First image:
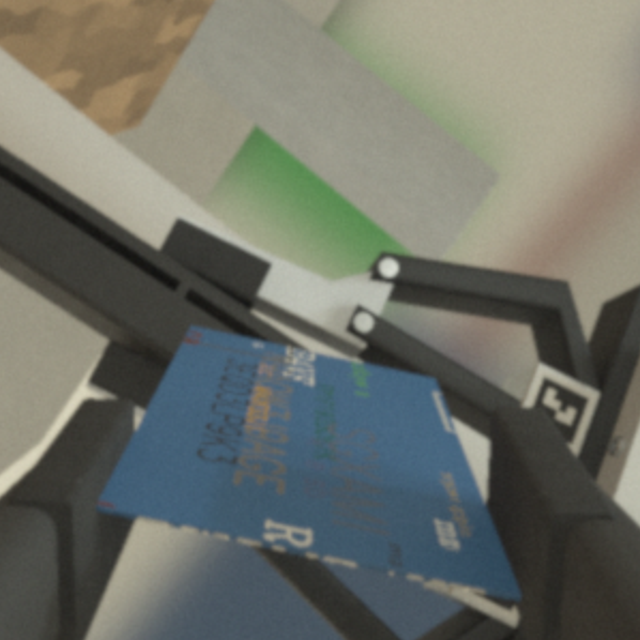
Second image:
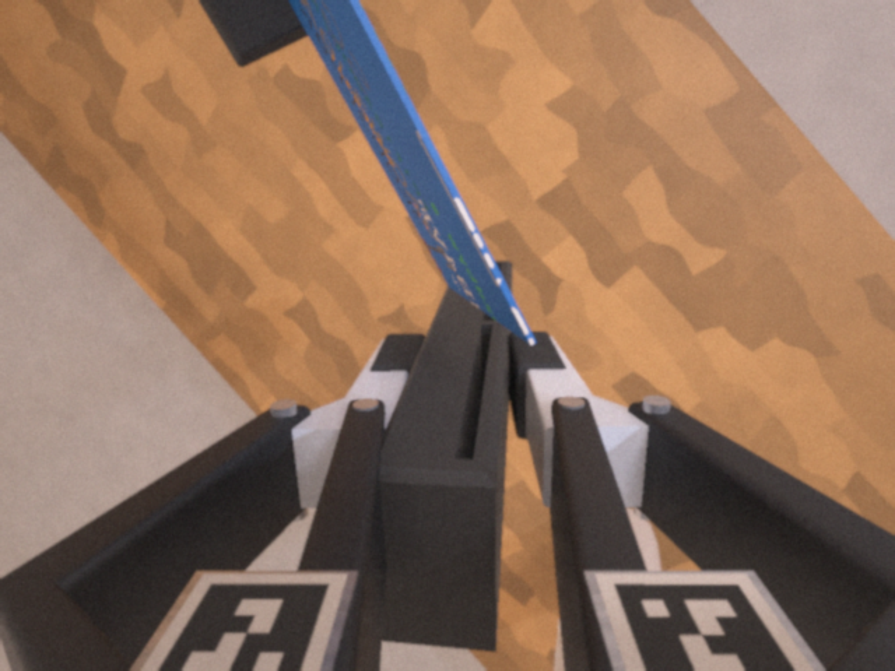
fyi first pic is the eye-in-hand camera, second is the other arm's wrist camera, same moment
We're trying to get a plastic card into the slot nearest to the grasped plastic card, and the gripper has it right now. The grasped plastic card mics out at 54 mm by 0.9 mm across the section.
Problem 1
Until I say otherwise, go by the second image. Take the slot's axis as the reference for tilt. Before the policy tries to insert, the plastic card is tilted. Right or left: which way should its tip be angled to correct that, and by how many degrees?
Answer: Left, 26 degrees
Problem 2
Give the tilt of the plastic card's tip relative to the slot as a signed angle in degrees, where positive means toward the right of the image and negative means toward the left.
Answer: +26°
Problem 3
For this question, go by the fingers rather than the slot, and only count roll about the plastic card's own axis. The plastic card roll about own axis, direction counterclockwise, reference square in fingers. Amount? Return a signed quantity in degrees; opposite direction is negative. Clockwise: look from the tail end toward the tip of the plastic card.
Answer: -11
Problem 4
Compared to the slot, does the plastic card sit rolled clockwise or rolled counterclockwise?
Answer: counterclockwise
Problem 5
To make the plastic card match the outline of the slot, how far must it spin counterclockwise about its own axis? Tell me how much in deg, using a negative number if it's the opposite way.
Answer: -22
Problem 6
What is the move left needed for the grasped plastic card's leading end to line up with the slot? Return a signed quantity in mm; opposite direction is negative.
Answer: 0.9
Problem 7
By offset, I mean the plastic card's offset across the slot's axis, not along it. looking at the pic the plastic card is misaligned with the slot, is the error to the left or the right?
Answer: to the right
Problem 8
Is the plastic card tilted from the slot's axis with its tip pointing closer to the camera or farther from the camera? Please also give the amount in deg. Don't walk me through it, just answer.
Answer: closer, 1 degree
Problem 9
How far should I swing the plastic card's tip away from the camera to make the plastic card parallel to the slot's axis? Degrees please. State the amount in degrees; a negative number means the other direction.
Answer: 1
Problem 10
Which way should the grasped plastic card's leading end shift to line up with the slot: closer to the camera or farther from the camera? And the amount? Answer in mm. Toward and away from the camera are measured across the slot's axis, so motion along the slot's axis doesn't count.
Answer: farther, 2.4 mm
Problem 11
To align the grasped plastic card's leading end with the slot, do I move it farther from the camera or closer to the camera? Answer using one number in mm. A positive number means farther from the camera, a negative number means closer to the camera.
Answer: 2.4
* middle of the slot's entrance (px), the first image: x=287, y=359
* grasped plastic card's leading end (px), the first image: x=313, y=354
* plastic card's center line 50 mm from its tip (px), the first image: x=311, y=442
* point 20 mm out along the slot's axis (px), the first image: x=306, y=349
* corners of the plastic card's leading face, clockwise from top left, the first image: x=197, y=326, x=429, y=377, x=428, y=381, x=196, y=330
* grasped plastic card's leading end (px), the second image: x=481, y=308
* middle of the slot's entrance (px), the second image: x=478, y=375
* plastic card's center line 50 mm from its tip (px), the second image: x=336, y=41
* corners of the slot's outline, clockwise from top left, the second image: x=481, y=324, x=493, y=324, x=473, y=459, x=454, y=458
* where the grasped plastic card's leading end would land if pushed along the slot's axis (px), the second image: x=482, y=381
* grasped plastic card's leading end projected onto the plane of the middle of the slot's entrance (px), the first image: x=298, y=361
